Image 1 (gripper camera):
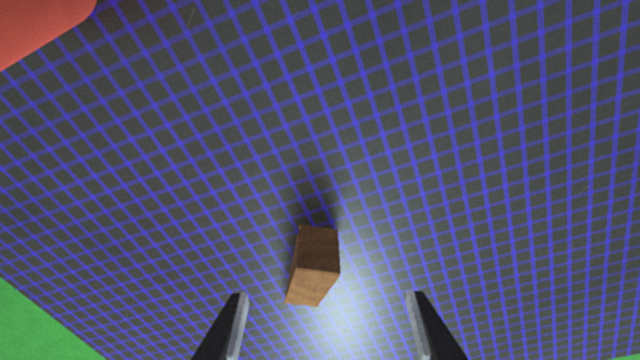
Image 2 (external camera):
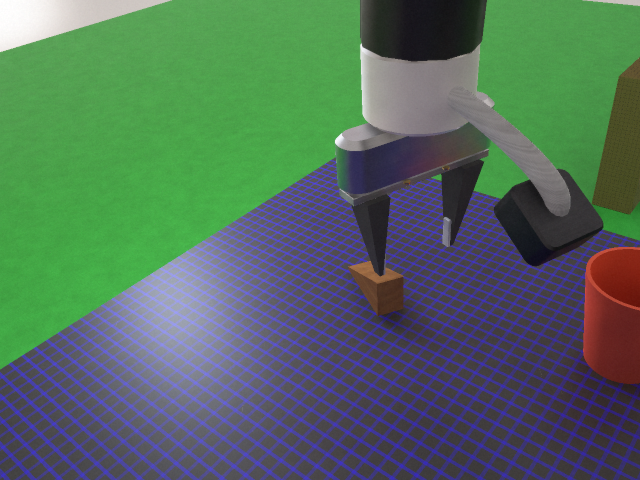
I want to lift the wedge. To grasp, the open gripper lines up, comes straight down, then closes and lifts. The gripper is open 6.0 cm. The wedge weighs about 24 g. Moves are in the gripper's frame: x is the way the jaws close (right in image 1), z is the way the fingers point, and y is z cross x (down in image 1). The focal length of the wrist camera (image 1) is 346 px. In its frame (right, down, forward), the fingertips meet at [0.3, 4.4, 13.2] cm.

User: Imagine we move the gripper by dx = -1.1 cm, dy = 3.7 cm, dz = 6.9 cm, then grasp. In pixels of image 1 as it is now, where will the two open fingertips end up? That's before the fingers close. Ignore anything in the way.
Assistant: [259, 244] and [358, 243]

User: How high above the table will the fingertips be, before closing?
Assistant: 1.8 cm

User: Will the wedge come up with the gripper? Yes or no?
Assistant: No

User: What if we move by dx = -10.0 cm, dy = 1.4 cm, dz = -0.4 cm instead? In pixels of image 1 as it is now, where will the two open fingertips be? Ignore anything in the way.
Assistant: [1, 331] and [150, 329]

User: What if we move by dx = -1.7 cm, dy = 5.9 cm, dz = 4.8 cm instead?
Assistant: [247, 296] and [349, 295]

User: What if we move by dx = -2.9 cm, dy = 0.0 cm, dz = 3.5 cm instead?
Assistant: [199, 236] and [327, 235]

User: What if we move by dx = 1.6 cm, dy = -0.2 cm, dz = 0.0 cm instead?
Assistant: [290, 294] and [450, 292]
